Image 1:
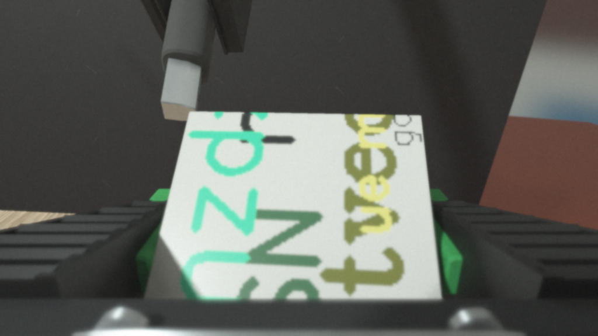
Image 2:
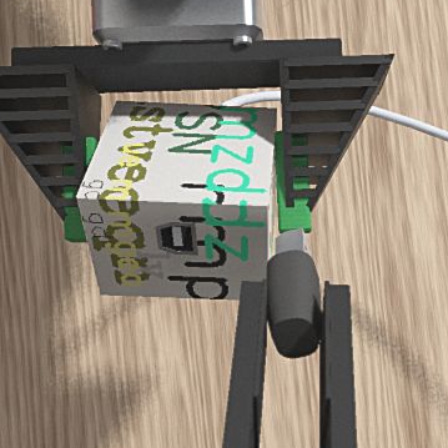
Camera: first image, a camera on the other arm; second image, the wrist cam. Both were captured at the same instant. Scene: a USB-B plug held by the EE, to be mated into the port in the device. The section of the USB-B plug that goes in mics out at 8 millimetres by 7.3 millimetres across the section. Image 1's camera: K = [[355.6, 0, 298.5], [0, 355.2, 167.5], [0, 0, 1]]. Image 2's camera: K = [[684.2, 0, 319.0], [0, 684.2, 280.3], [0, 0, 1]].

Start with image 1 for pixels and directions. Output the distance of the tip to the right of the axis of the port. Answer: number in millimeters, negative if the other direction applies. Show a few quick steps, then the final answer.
Tip at (179, 113), port at (305, 143)
Gap along the axis ≈ 4.8 mm
Pushed straight in, it lands at (174, 130)
Its miss has a component of 130.9 px to the left
Scale that way ≈ 4.45 px/mm
Offset = 130.9 / 4.45 = 29.4 mm
Answer: -29.4

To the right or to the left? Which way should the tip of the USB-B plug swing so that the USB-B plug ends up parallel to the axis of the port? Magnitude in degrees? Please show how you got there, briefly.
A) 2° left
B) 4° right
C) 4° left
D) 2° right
Tip at (179, 113)
30 mm back along its center line: (194, 12)
If it were straight, that would be at (202, 21)
The difference has a component of 8.0 px to the left
At about 3.93 px/mm, that's 8.0 / 3.93 = 2.0 mm
Its rear end leans asin(2.0 / 30) = 4° that way, so its tip points to the right
Answer: C

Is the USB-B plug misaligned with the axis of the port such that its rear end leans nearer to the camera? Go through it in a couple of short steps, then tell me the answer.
Tip at (179, 113)
30 mm back along its center line: (194, 12)
If it were straight, that would be at (202, 21)
The difference has a component of 8.2 px nearer to the camera
At about 3.0 px/mm, that's 8.2 / 3.0 = 2.7 mm
Its rear end leans asin(2.7 / 30) = 5° that way, so its tip points further from the camera
Answer: Yes

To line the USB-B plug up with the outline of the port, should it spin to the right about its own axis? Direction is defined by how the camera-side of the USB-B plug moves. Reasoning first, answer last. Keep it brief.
Across its tip, its midline runs from (162, 110) to (195, 115)
Matched to the port, that would run from (163, 113) to (194, 112)
So it's rolled about 17° to the right
Answer: No

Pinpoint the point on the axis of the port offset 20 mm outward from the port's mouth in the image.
(309, 75)

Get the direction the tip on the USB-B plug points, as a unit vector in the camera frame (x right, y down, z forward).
[-0.01, 0.93, -0.36]

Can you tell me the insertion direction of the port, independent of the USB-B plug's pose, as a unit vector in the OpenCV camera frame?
[-0.06, 0.89, -0.45]

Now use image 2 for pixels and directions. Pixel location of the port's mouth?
(176, 238)

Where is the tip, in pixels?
(292, 243)

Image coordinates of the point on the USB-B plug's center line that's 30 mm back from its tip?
(294, 324)

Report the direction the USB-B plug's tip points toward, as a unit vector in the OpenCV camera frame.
[-0.05, -0.62, 0.79]

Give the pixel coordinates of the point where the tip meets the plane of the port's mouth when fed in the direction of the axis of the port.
(293, 230)

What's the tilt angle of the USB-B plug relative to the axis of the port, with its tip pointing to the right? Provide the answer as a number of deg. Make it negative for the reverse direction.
-1

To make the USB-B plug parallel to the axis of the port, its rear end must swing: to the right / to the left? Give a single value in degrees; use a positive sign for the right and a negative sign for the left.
-1
